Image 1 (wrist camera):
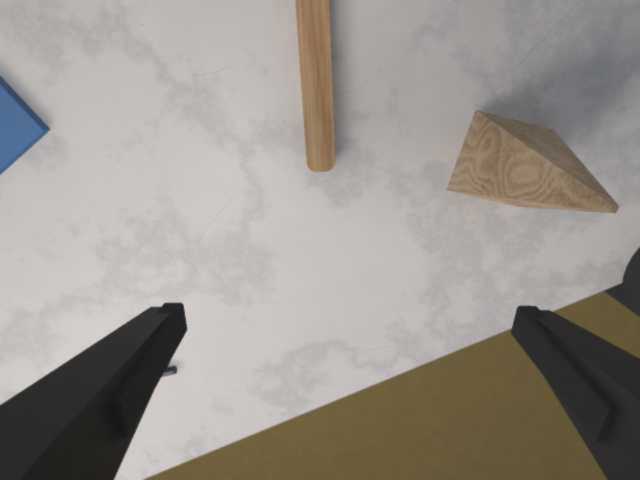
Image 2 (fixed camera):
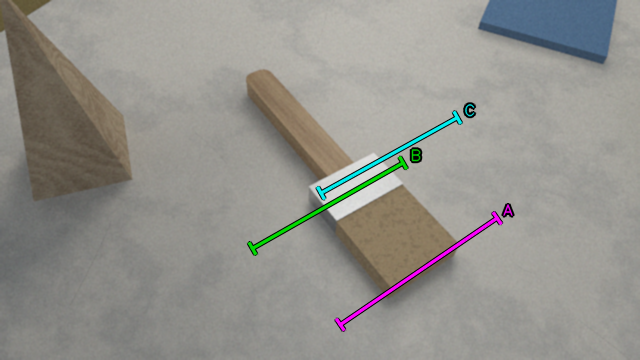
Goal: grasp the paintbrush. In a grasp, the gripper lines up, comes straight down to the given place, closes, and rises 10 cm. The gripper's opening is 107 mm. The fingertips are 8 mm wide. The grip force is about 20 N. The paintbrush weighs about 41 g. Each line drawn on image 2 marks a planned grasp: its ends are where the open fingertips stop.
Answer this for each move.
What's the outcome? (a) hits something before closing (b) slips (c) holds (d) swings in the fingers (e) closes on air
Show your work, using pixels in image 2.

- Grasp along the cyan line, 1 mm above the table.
Open fingertips: (321, 193) and (457, 117)
Way in: a finger hits the paintbrush at (317, 190).
Answer: a
